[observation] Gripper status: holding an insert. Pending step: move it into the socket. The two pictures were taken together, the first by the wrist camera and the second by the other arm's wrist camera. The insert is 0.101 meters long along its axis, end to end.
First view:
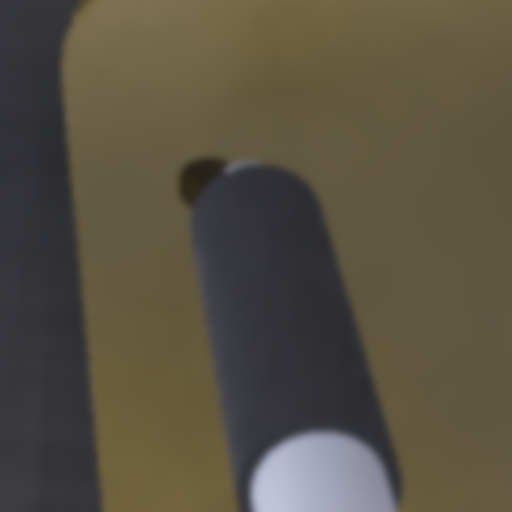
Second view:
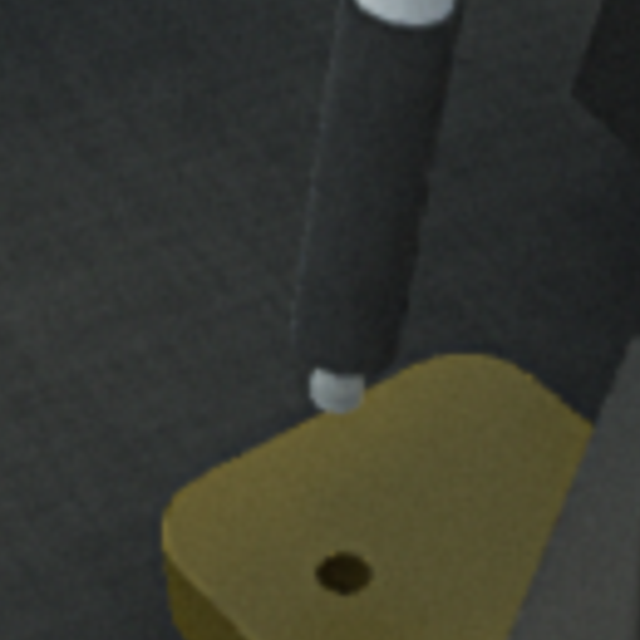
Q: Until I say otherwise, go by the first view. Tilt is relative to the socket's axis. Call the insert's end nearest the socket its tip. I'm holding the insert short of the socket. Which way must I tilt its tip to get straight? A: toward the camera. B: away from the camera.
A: B

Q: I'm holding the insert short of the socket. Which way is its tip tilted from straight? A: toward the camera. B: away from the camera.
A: A

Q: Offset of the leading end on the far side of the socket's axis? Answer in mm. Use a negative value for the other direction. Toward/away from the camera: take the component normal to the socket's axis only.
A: -6

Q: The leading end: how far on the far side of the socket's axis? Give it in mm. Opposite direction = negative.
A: -6

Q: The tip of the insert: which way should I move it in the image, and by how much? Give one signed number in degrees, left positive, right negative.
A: -8°

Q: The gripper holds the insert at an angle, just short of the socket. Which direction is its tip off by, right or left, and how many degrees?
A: Left, 8 degrees

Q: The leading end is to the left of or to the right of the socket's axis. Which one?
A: Right

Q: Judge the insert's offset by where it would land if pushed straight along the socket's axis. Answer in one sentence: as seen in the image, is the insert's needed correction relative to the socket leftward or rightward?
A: Its needed correction is leftward.

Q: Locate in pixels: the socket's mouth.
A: [209, 185]

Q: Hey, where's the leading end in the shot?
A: [247, 186]

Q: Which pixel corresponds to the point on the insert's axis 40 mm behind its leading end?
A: [318, 488]

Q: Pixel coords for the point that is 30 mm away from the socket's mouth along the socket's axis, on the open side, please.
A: [186, 356]

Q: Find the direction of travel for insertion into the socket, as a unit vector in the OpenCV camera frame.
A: [0.13, -0.37, 0.92]

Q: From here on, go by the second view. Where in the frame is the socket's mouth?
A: [344, 572]

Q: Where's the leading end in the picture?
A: [336, 396]

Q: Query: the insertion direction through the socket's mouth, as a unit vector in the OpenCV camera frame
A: [-0.11, 0.83, 0.54]

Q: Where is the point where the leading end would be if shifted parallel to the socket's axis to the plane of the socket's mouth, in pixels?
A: [339, 515]

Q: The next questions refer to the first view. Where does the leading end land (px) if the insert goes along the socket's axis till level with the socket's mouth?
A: [254, 115]
